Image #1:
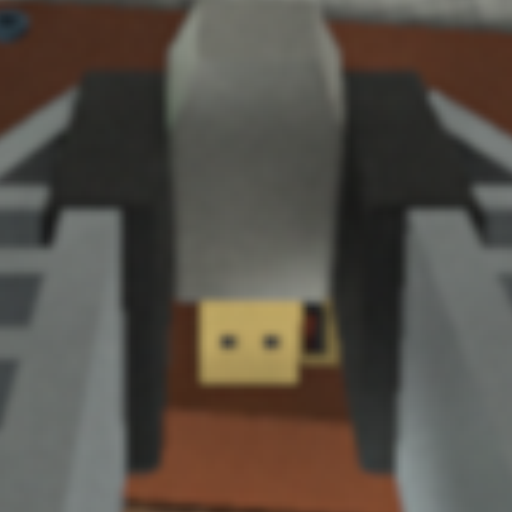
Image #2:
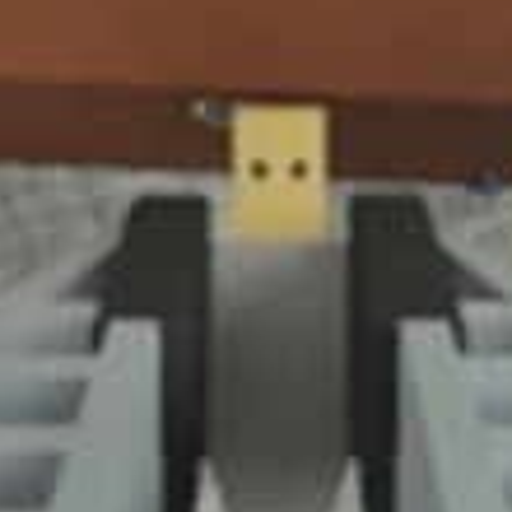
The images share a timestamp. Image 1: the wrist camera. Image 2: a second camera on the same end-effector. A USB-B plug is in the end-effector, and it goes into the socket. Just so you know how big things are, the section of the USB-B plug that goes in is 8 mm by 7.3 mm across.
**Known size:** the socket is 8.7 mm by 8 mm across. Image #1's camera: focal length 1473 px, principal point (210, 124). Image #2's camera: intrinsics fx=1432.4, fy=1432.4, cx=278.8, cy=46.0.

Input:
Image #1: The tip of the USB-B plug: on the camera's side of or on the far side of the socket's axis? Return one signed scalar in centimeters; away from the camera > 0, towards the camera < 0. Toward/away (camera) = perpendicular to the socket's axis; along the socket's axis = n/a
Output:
-0.43
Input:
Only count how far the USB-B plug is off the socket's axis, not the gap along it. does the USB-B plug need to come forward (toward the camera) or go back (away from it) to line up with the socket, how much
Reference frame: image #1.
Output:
back, 4.3 mm
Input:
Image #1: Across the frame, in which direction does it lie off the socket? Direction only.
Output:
left
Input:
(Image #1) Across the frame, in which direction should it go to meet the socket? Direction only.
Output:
right
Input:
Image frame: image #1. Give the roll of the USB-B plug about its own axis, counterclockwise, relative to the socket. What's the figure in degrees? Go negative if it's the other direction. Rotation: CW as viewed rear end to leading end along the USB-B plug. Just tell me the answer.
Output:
4
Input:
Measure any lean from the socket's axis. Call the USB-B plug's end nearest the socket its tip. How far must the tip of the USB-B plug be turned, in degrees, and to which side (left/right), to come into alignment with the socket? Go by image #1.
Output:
2 degrees, left
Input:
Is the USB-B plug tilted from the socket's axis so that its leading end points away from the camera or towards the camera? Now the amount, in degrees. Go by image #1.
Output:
0°
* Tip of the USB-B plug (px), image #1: (247, 348)
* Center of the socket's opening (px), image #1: (279, 317)
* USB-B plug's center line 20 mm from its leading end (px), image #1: (252, 188)
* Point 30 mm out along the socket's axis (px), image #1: (306, 62)
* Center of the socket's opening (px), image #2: (249, 114)
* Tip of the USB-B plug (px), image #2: (279, 114)
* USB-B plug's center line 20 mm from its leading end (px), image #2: (279, 336)
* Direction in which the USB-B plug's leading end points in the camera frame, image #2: [0.00, -0.97, 0.24]
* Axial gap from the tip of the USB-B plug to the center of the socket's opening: 0.07 cm
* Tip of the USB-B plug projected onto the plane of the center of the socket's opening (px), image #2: (279, 107)
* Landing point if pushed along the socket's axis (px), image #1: (247, 353)
